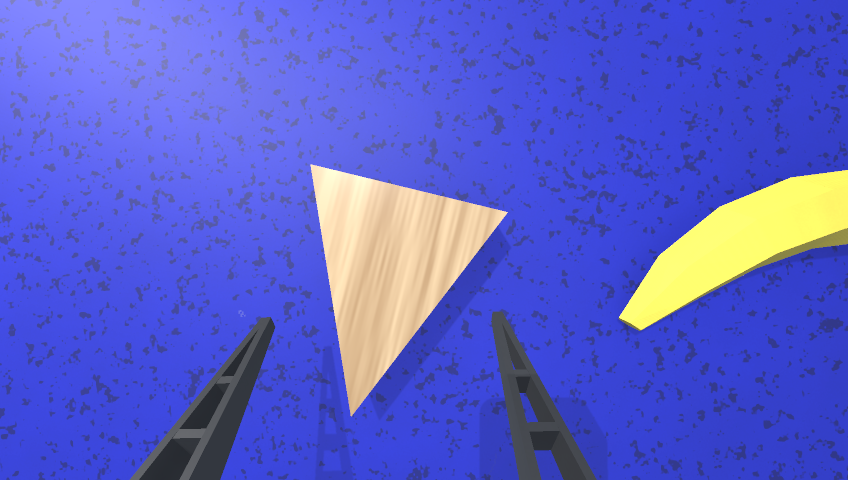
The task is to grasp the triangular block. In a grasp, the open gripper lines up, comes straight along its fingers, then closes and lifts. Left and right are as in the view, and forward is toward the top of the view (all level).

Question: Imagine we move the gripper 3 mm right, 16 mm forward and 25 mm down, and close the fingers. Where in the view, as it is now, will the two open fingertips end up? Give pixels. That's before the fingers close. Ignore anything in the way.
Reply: (309, 269) and (488, 264)

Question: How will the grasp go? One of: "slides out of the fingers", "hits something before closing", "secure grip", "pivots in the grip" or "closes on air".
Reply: secure grip
